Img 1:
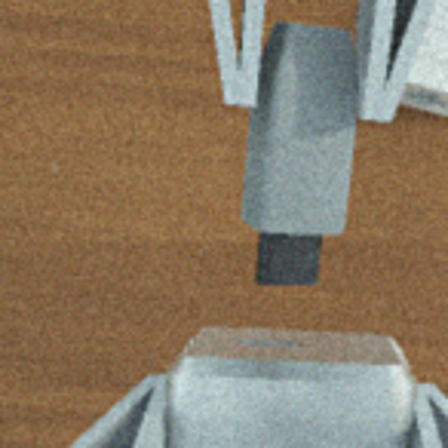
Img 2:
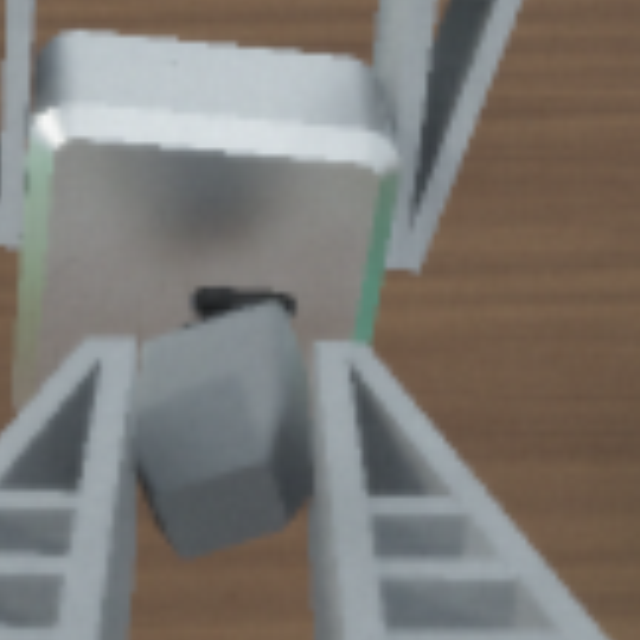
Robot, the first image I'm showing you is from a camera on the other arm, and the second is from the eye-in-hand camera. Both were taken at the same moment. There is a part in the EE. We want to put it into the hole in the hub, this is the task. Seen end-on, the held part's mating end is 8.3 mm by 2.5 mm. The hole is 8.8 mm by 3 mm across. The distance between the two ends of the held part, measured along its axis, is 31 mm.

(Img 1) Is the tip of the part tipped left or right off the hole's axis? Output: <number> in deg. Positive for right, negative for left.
-4
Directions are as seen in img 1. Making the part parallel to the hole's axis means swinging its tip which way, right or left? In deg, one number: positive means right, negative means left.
4
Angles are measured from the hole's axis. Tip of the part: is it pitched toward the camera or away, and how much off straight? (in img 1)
Away, 8°
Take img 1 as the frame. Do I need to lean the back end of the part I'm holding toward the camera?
No.
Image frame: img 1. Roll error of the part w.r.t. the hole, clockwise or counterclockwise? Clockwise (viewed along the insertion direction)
counterclockwise
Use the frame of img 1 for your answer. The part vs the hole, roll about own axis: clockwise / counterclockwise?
counterclockwise
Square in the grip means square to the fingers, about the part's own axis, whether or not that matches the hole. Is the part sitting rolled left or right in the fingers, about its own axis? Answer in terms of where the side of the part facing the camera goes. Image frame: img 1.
right
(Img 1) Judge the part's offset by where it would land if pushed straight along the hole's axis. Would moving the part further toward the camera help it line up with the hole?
No
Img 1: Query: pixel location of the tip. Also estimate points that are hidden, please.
(286, 283)
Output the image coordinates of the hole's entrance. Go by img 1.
(267, 342)
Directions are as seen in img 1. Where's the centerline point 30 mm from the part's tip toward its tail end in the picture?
(311, 30)
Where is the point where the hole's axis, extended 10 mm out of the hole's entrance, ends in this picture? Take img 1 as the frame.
(270, 265)
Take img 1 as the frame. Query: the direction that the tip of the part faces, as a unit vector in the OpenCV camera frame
[-0.11, 0.93, 0.34]
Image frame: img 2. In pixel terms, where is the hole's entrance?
(243, 305)
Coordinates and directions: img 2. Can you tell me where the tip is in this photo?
(225, 325)
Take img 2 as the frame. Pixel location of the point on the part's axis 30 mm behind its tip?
(222, 507)
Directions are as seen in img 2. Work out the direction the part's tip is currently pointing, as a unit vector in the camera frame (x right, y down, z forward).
[-0.03, -0.42, 0.91]
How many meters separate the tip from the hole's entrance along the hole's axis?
0.0080 m
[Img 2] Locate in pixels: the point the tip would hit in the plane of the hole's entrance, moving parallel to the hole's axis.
(220, 274)
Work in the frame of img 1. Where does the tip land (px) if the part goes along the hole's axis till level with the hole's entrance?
(284, 346)
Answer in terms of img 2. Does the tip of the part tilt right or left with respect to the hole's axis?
right
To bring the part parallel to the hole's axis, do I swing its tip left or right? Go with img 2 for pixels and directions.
left
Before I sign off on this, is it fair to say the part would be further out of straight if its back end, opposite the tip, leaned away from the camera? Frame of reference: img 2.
No
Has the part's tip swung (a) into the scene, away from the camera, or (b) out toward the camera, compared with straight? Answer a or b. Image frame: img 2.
a
